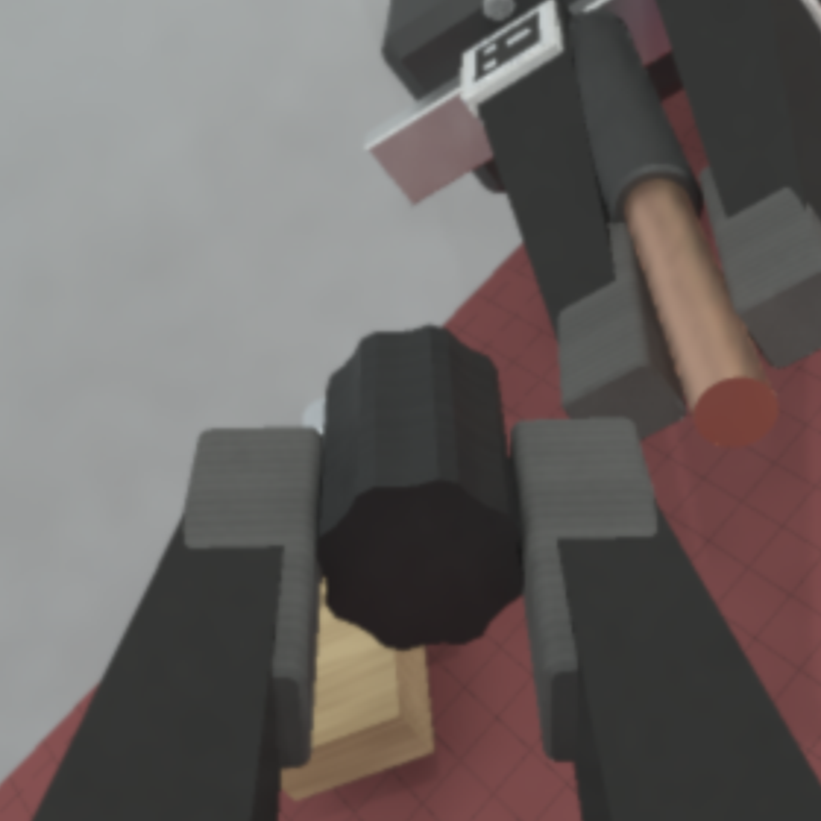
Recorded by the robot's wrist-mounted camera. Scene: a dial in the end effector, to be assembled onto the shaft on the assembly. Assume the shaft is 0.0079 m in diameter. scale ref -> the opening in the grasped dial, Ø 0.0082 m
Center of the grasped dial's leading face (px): (414, 400)
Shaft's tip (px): (735, 412)
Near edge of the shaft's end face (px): (730, 377)
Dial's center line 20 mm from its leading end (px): (419, 538)
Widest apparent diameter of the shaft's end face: 86 px
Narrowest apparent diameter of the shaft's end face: 69 px
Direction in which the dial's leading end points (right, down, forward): [0.01, -0.37, 0.93]
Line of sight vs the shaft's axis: 37 degrees
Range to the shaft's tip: 14.2 cm
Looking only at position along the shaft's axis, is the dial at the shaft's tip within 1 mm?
Yes
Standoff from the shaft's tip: 1 mm
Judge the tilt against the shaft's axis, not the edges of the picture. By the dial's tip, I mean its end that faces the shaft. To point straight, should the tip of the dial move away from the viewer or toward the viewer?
toward
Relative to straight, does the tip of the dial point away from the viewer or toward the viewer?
away
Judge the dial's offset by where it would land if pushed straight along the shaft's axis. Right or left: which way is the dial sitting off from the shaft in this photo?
left
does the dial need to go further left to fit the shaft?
no
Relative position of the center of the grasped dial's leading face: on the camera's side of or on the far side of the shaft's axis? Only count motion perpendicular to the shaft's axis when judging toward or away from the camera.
Camera's side
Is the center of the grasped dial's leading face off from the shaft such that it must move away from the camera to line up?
Yes
